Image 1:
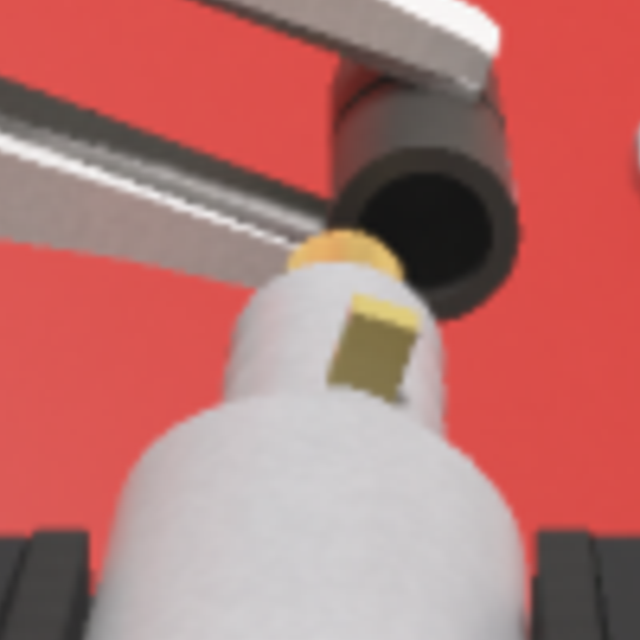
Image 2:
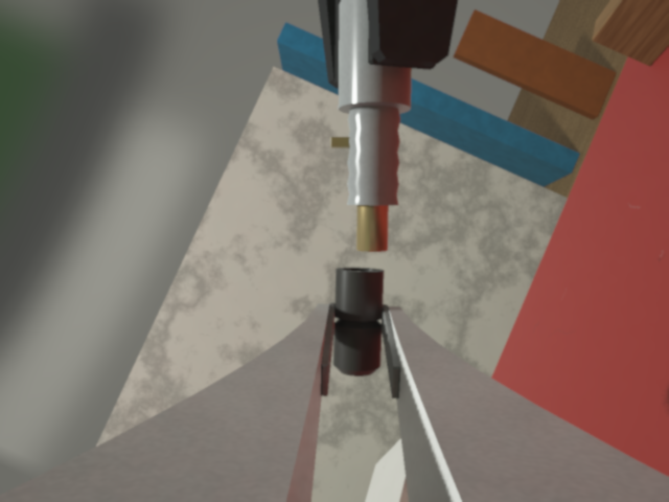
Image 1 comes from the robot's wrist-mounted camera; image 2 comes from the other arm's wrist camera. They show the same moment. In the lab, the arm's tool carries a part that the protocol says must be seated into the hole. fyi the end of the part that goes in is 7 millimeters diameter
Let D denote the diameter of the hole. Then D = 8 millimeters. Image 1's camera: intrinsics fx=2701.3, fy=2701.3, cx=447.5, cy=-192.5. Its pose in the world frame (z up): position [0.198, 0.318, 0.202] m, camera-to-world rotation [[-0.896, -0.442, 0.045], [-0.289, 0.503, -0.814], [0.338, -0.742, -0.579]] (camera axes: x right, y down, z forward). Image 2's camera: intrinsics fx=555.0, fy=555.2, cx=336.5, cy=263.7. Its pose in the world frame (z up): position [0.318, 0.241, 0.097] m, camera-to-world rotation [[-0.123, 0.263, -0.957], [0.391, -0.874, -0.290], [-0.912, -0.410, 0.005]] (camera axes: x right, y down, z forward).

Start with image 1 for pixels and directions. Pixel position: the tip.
(342, 287)

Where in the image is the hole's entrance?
(424, 236)

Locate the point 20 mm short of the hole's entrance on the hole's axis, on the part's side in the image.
(435, 398)

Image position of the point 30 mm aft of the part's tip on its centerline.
(320, 551)

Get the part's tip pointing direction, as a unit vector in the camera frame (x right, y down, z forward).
[-0.01, -0.22, 0.97]

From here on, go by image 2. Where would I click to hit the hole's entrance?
(359, 269)

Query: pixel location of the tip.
(372, 250)

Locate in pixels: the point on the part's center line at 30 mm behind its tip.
(374, 112)

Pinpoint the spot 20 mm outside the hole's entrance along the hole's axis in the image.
(362, 182)

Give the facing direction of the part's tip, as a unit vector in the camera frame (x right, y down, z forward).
[-0.01, 0.99, 0.12]

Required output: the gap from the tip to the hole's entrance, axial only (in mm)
5 mm

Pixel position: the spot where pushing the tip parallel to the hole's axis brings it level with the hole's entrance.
(371, 271)

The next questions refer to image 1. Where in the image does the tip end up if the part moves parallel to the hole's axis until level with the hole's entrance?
(342, 252)

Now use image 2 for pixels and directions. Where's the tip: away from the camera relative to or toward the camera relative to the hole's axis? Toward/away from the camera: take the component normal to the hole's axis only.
toward

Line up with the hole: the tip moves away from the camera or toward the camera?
away

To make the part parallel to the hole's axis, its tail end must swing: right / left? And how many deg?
right, 1.1°

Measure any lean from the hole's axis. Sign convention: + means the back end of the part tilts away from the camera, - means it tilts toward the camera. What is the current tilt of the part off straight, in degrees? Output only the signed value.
-2.3

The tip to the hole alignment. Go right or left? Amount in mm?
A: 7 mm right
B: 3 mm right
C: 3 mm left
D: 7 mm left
C

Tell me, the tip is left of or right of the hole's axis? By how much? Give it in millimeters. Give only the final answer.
right, 3 mm
